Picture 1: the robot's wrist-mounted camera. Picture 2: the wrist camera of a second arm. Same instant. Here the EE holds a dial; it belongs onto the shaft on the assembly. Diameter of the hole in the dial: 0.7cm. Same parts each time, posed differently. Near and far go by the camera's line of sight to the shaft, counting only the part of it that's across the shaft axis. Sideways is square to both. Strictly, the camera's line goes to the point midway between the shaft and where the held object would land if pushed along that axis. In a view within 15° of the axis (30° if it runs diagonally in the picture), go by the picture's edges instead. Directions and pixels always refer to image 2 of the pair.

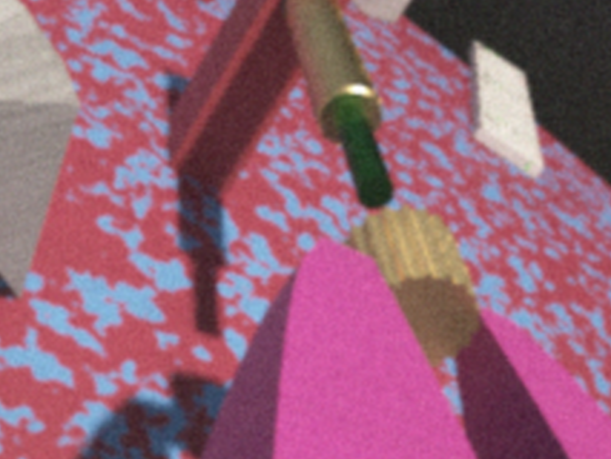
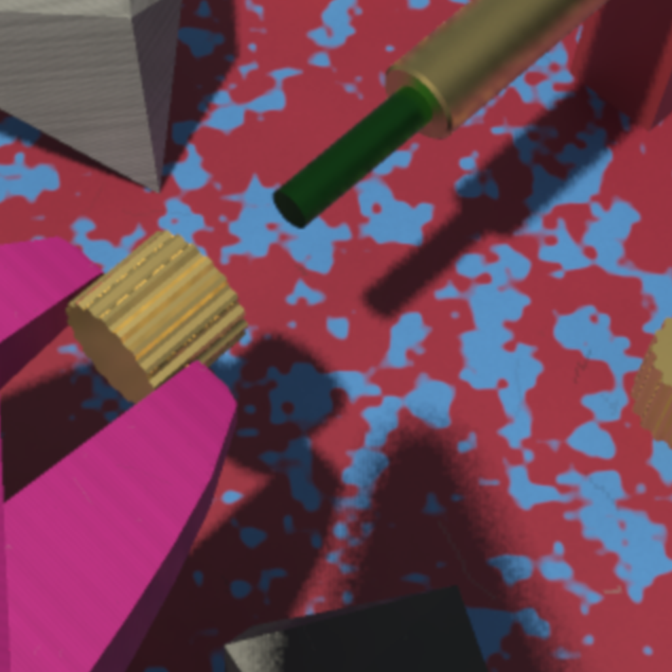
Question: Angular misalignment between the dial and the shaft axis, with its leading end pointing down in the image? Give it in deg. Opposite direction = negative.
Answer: 0

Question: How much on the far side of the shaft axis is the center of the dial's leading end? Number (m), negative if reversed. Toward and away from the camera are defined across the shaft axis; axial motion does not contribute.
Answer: 0.000

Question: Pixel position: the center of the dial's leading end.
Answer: [200, 284]

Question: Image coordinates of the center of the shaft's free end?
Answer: [289, 210]

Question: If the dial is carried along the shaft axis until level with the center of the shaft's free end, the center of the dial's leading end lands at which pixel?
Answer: [289, 210]

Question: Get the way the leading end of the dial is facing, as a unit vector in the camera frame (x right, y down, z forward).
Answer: [0.74, -0.59, 0.32]

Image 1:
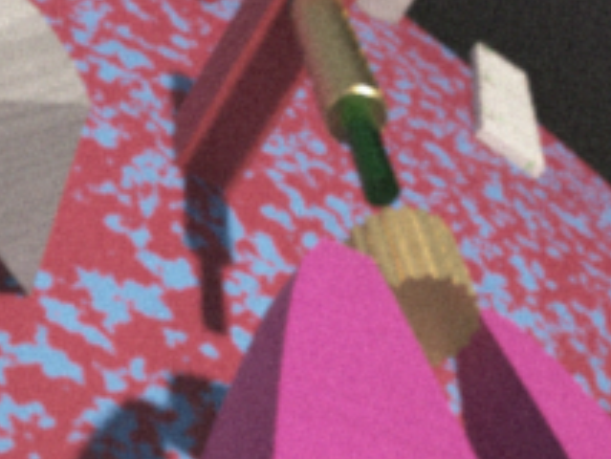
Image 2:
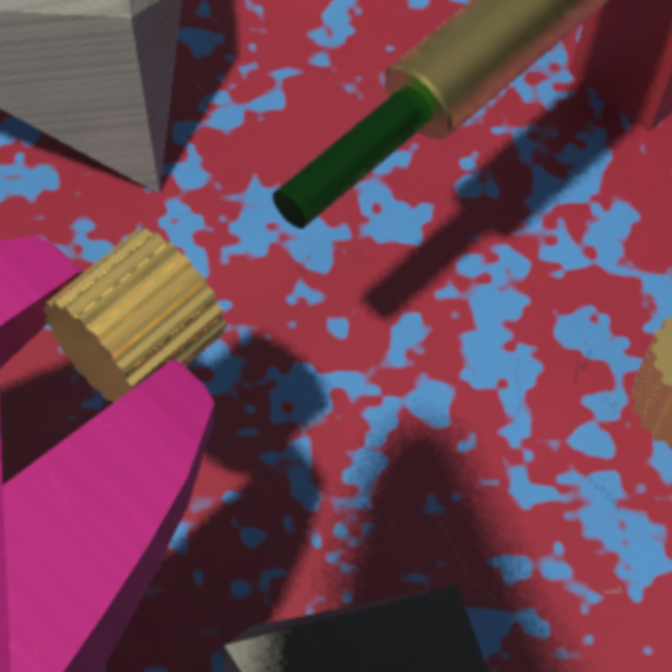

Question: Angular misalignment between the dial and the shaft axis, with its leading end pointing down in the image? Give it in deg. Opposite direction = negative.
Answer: 0

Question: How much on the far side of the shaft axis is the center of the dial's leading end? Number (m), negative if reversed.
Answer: 0.001

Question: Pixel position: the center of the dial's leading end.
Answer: [179, 282]

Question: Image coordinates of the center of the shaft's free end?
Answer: [289, 210]

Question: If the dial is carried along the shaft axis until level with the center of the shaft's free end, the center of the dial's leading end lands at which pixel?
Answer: [278, 200]

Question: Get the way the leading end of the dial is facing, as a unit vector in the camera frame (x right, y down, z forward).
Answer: [0.74, -0.59, 0.32]

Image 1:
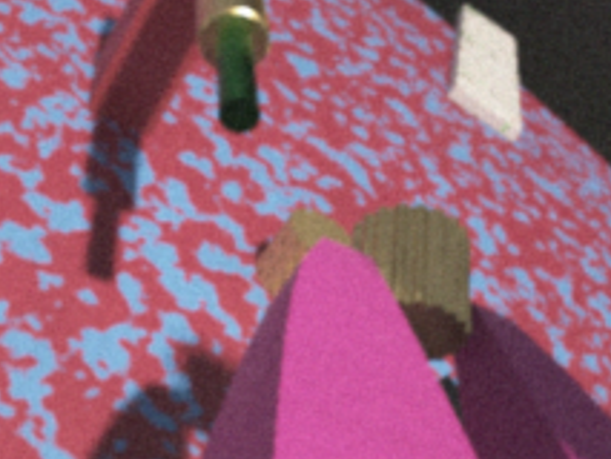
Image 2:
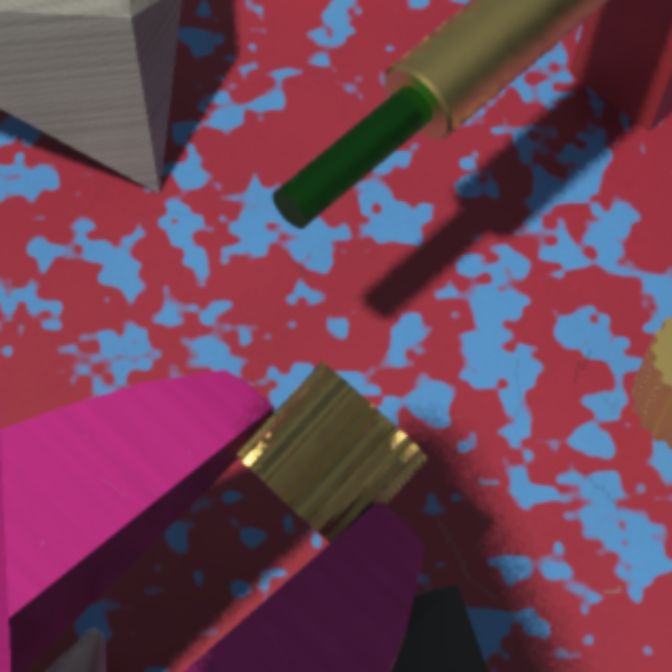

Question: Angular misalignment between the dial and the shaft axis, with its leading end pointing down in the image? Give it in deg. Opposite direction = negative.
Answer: -6

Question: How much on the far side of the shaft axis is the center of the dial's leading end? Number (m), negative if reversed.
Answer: -0.010

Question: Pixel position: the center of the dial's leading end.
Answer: [374, 409]

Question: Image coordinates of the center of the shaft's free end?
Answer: [289, 210]

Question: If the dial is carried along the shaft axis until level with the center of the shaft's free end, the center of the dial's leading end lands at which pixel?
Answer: [446, 344]

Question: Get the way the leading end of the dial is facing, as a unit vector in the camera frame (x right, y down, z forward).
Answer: [0.68, -0.73, 0.02]

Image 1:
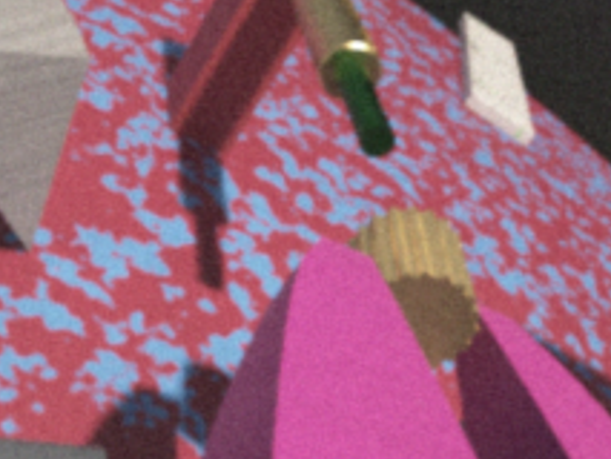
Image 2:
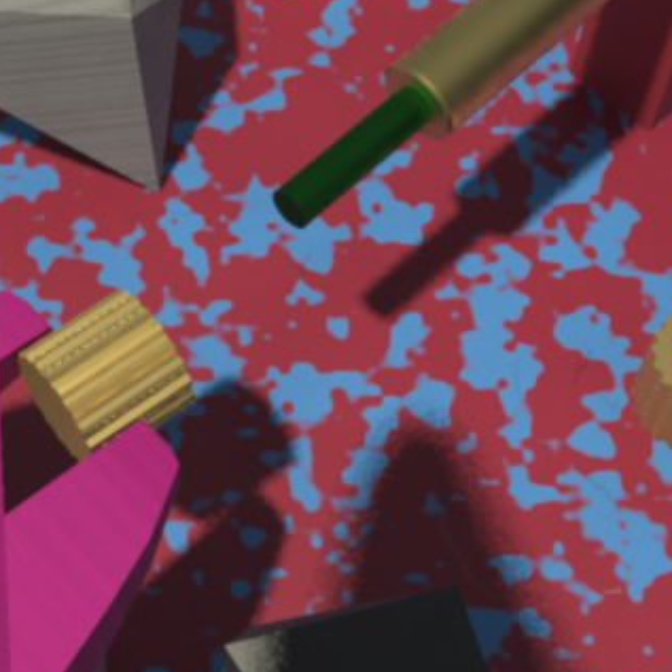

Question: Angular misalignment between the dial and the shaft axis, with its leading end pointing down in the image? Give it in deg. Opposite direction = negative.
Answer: 6

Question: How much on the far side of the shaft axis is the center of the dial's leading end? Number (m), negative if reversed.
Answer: 0.003

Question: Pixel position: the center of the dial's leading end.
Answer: [154, 347]

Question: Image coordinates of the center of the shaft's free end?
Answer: [289, 210]

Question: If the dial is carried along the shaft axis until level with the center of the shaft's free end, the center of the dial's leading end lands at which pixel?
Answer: [293, 230]

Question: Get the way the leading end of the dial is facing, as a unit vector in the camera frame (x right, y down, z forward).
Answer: [0.82, -0.51, 0.26]

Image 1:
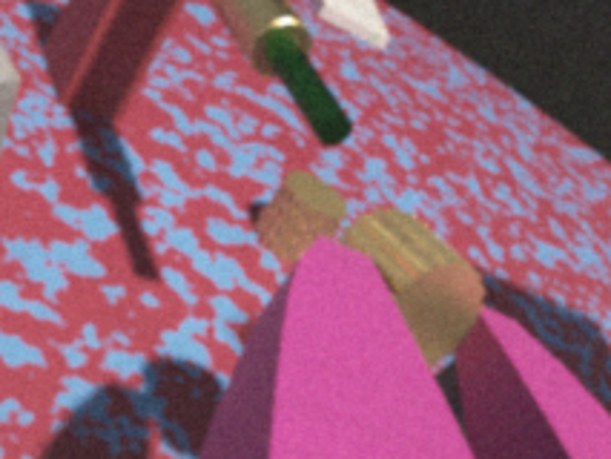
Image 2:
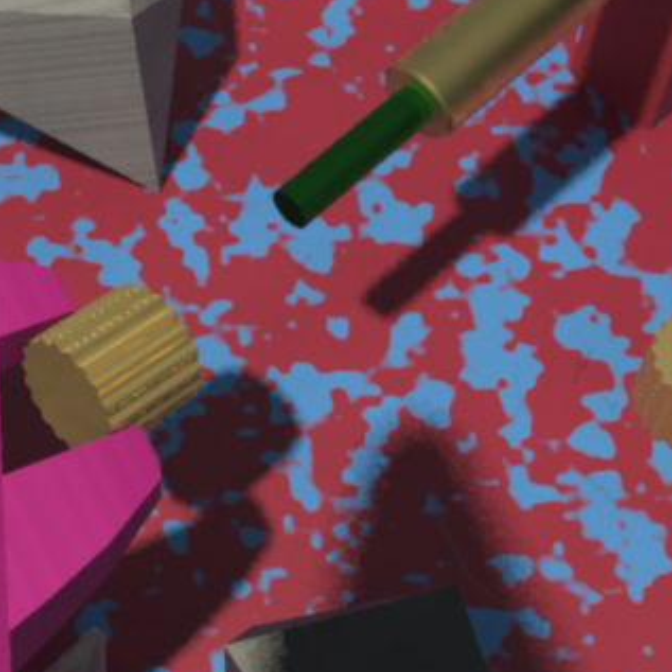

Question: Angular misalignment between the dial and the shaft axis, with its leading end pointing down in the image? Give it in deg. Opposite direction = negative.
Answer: 6

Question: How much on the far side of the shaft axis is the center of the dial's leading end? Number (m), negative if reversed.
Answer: 0.006

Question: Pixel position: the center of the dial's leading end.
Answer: [156, 341]

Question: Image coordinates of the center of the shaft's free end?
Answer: [289, 210]

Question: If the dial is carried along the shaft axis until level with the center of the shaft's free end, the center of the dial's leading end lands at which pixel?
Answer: [286, 232]

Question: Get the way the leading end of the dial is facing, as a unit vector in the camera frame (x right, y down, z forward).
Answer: [0.74, -0.43, 0.51]
